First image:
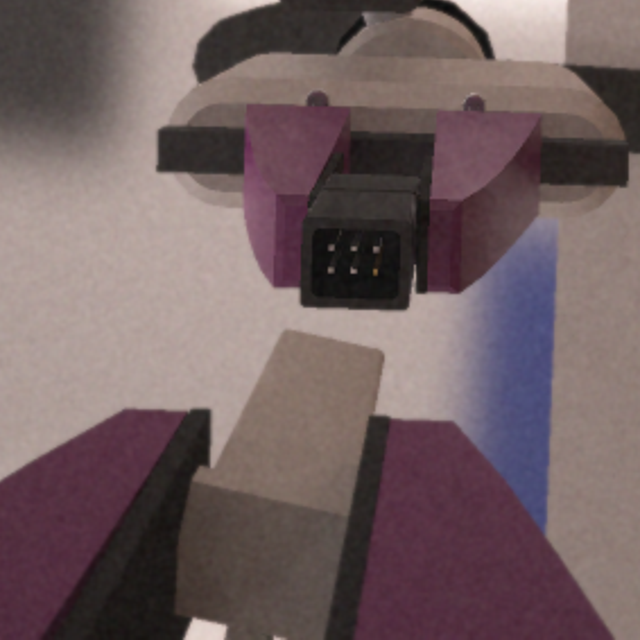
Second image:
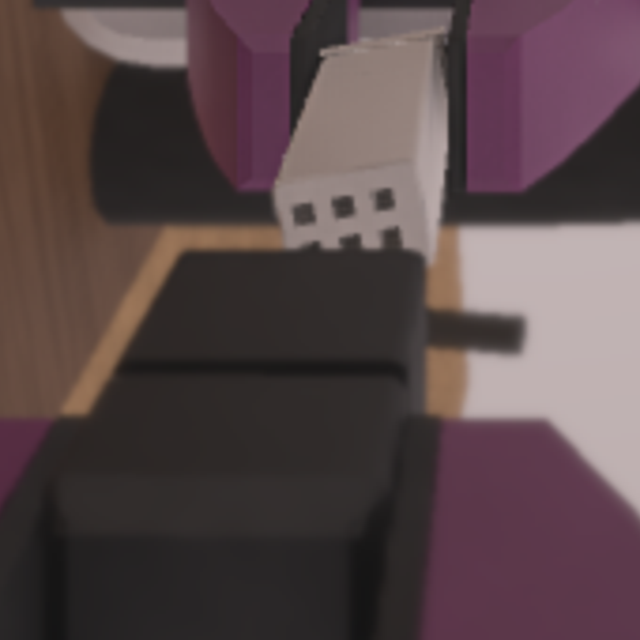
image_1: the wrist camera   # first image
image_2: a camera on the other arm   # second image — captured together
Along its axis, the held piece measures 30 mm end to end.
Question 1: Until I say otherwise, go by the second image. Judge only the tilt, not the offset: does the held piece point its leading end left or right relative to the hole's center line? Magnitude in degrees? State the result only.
Right, 1°
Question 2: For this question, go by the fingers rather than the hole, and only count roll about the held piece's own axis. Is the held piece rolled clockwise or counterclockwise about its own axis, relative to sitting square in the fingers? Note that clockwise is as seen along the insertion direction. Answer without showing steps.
Clockwise
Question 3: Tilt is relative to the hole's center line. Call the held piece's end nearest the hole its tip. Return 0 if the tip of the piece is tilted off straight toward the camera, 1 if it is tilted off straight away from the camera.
1
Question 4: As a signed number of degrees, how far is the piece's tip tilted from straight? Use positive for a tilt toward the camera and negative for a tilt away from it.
-2°
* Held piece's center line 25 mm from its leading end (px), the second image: [383, 103]
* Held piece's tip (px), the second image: [353, 225]
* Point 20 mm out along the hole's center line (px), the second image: [345, 216]
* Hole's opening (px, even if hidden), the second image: [301, 353]
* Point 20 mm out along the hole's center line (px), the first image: [333, 328]
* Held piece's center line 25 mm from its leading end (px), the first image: [278, 523]
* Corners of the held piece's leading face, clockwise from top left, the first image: [282, 326], [386, 349], [368, 432], [264, 408]
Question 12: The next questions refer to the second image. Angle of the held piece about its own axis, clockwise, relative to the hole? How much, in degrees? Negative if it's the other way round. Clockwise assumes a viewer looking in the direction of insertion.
+11
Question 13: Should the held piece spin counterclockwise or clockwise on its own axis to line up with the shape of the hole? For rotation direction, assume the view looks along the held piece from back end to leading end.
Counterclockwise
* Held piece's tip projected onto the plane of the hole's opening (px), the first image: [355, 285]
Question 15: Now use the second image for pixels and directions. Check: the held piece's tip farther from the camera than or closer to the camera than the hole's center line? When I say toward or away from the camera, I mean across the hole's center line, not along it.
Farther
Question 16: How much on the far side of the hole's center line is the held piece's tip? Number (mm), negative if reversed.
+2.7
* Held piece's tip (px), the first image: [325, 379]
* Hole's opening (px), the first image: [355, 264]
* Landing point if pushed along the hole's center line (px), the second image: [299, 403]
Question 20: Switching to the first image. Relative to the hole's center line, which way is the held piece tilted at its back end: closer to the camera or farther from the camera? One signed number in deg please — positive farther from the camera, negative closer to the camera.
-3
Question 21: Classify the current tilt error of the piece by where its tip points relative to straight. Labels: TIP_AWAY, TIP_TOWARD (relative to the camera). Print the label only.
TIP_AWAY
